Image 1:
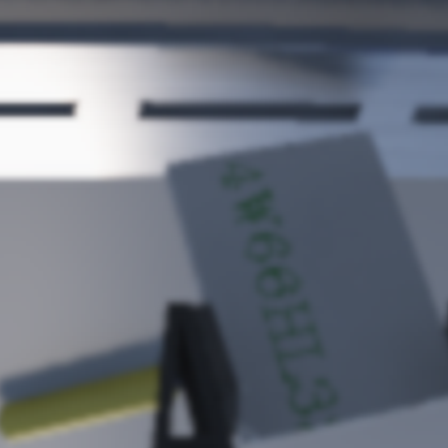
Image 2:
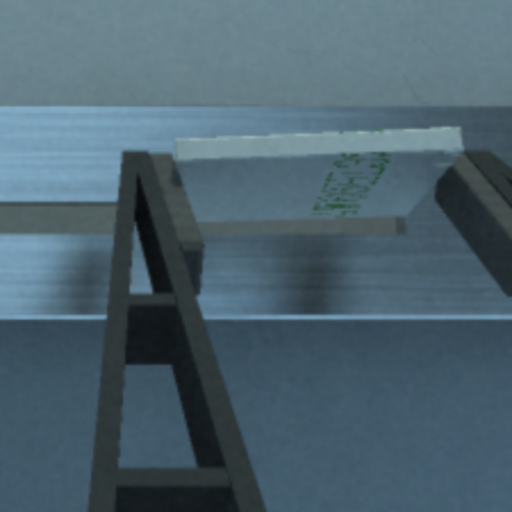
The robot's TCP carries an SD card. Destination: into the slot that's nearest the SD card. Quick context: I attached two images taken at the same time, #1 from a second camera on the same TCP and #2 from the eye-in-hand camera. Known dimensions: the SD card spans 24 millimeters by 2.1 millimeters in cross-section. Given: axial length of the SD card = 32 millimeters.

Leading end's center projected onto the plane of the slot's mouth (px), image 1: (263, 111)
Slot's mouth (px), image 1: (250, 111)
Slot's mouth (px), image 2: (292, 217)
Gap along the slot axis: 5.1 mm
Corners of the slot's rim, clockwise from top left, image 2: (180, 201), (403, 201), (406, 234), (181, 234)
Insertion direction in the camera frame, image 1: [0.00, -0.87, 0.49]
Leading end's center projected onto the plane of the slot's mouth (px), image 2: (280, 217)
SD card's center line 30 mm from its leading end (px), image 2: (313, 149)
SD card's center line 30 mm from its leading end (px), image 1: (351, 404)
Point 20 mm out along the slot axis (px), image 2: (344, 185)
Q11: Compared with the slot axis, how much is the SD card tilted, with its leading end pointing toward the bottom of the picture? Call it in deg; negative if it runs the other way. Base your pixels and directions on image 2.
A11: 1
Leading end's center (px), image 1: (268, 150)
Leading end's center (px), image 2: (291, 210)
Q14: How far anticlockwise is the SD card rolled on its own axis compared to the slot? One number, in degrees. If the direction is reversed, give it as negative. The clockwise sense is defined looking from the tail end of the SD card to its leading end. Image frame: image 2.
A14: 0
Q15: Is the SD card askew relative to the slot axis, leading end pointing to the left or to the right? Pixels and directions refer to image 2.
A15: Right
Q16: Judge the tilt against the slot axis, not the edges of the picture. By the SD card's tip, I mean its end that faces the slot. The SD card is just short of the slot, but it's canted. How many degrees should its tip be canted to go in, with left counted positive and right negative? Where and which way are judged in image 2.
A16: +11°
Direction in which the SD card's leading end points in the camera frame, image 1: [-0.19, -0.86, 0.47]
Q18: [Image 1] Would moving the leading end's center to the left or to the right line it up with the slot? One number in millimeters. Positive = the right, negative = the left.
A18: -1.4
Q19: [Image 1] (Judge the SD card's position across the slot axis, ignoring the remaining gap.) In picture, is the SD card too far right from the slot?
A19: Yes
